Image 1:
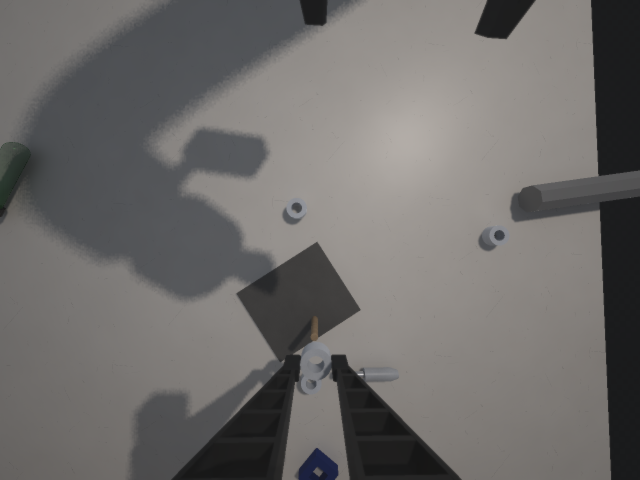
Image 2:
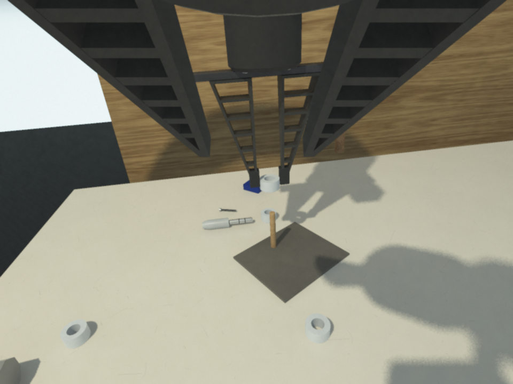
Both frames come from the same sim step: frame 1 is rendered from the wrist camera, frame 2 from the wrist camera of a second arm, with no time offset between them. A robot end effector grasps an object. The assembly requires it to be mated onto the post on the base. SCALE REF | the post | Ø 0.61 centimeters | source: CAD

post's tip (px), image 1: (314, 337)
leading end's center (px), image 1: (315, 356)
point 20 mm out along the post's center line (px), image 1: (314, 348)
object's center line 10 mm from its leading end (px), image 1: (315, 364)
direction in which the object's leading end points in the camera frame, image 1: [-0.02, 0.01, 1.00]
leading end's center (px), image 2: (269, 187)
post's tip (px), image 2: (272, 212)
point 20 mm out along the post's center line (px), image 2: (271, 195)
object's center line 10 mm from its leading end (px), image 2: (269, 178)
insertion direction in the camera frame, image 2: [0.06, 0.87, 0.49]
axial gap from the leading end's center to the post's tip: 29.0 mm
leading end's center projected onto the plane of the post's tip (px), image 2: (270, 212)
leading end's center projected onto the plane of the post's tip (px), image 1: (316, 338)

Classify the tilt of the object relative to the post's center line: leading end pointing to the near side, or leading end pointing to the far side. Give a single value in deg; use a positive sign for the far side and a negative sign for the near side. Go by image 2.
0
